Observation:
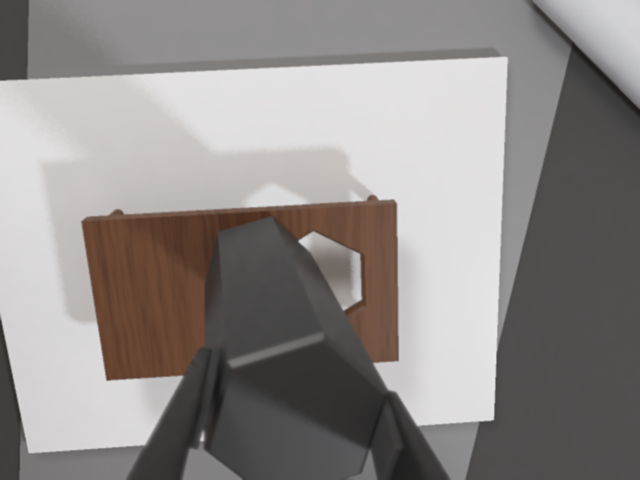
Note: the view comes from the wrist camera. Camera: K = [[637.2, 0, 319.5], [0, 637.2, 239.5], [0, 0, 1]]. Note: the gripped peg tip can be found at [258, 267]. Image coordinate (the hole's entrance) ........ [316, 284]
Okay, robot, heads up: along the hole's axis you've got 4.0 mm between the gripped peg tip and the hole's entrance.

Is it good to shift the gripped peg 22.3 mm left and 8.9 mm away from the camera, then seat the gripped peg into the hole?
No. That move goes the wrong way. Swing the gripped peg's back end 7° left, pivoting on its tip. Twist it 19° counterclockwise, as seen from its back end. Shift the gripped peg 22.3 mm right and 8.9 mm away from the camera. Then push it straight in.
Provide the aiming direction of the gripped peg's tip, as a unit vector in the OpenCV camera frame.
[-0.17, -0.26, 0.95]
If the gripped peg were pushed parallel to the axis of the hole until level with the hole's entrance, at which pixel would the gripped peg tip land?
[258, 264]
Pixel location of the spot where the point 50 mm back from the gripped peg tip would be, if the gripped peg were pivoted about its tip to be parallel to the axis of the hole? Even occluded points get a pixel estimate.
[251, 320]
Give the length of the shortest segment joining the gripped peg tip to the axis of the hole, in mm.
24.0 mm
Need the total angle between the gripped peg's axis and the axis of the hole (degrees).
7°
